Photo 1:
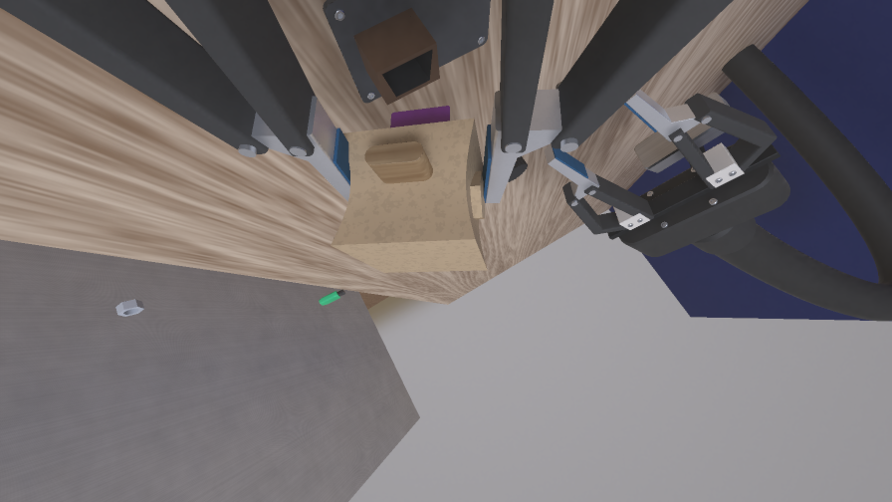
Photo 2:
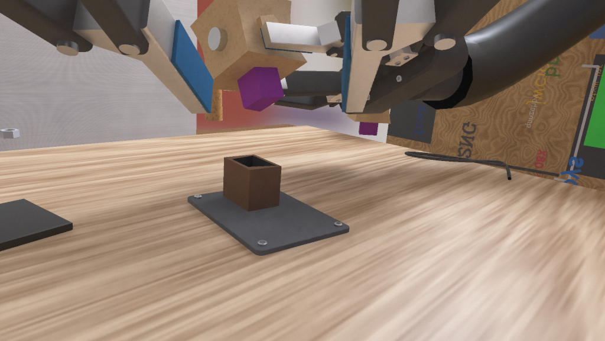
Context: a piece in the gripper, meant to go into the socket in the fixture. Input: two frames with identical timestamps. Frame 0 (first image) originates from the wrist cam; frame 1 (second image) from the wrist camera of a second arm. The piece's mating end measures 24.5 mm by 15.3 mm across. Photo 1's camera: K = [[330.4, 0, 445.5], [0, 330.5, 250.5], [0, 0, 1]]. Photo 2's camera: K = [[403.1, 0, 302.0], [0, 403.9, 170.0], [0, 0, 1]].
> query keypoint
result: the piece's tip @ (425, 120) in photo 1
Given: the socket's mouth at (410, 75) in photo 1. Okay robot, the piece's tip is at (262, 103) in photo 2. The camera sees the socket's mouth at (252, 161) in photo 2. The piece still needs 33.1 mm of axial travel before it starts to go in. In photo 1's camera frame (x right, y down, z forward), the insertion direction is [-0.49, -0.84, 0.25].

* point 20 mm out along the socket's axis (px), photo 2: (253, 128)
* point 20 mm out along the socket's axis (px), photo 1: (430, 105)
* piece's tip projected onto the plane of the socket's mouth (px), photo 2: (259, 157)
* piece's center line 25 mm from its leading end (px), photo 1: (423, 173)
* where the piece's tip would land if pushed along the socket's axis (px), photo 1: (390, 66)
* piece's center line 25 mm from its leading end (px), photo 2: (253, 66)
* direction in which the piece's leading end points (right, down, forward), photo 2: [0.24, 0.96, -0.15]
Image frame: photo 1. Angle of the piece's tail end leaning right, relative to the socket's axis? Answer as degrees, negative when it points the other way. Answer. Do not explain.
-29
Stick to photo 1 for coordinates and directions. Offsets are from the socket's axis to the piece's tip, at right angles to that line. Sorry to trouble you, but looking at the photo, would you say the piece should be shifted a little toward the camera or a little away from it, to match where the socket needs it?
away
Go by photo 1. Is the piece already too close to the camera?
Yes
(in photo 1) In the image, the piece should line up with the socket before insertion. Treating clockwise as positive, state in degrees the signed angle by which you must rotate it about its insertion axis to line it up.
+8°
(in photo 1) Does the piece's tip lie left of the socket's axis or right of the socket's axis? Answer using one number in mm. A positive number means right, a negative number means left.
-5
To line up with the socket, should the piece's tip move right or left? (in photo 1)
right
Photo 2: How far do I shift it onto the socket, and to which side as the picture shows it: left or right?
4 mm to the left
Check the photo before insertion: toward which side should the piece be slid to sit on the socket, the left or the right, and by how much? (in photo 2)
The left, 4 mm
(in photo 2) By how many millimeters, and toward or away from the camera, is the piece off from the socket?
13 mm away from the camera.
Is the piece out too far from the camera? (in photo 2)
Yes
